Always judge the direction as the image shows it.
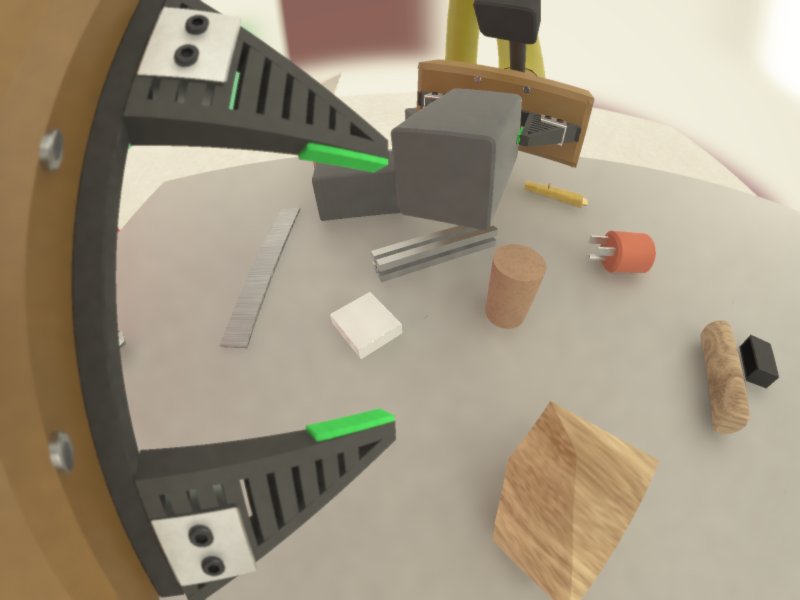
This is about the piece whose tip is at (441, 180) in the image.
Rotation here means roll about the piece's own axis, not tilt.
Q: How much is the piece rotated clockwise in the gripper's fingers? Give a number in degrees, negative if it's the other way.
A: -6
